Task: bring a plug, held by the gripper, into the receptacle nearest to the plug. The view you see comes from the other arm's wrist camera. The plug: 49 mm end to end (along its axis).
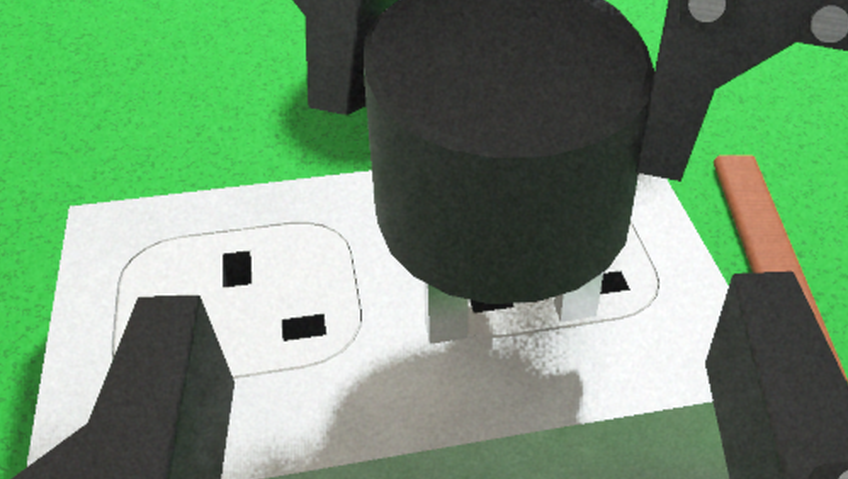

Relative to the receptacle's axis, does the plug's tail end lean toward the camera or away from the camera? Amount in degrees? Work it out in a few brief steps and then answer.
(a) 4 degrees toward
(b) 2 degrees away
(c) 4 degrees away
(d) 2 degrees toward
If it were straight, the plug would be seen about 45° from end-on
It's seen about 41° from end-on
Its tail end leans 45 - 41 = 4° toward the camera, so its tip points away from the camera
Answer: a
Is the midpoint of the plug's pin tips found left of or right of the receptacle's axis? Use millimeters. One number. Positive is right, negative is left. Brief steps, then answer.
Tip at [498, 279], receptacle at [536, 256]
Gap along the axis ≈ 8.7 mm
Pushed straight in, it lands at [496, 314]
Its miss has a component of 35.5 px left
Scale that way ≈ 5.43 px/mm
Offset = 35.5 / 5.43 = 6.5 mm
Answer: -6.5
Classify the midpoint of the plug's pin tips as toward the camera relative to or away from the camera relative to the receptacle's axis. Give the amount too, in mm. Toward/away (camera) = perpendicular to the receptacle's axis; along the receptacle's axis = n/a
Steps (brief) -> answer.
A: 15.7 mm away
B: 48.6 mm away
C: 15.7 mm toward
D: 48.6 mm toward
Tip at [498, 279], receptacle at [536, 256]
Gap along the axis ≈ 8.7 mm
Pushed straight in, it lands at [496, 314]
Its miss has a component of 60.9 px toward the camera
Scale that way ≈ 3.87 px/mm
Offset = 60.9 / 3.87 = 15.7 mm
Answer: C
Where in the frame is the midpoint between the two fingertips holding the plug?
[500, 131]
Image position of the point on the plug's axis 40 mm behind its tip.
[505, 99]
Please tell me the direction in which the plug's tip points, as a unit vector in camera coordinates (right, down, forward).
[-0.02, 0.75, 0.66]
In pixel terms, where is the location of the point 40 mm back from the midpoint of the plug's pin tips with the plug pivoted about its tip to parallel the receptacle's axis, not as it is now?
[506, 87]
